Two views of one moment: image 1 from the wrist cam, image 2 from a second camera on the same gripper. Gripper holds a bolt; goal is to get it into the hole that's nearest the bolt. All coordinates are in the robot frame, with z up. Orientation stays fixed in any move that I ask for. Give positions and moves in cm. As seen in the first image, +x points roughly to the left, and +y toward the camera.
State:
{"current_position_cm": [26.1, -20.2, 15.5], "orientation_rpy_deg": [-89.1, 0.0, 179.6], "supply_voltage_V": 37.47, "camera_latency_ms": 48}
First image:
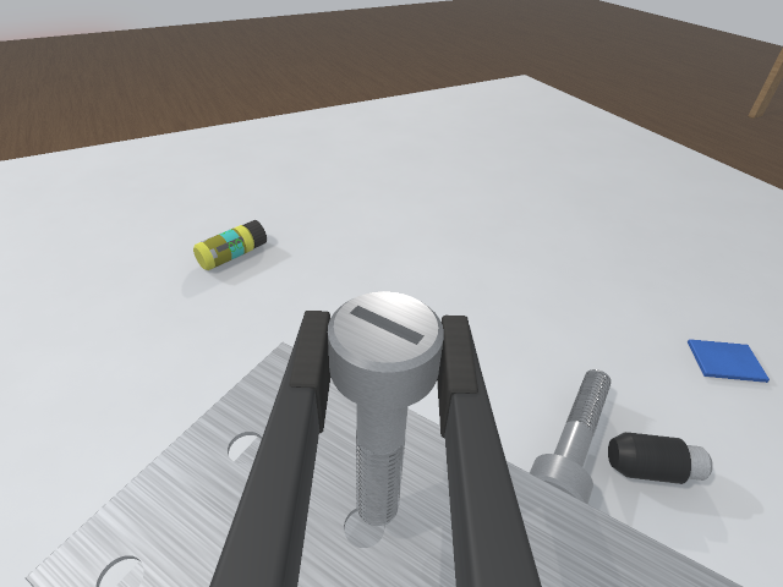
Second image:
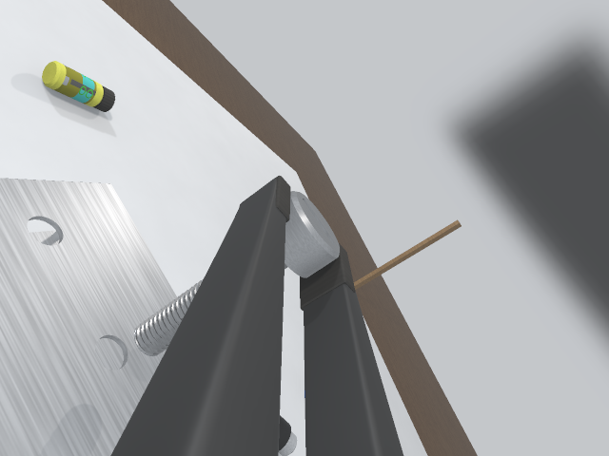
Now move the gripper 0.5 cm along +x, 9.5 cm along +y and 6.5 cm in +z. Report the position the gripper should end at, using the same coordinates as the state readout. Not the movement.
[26.6, -10.7, 22.0]
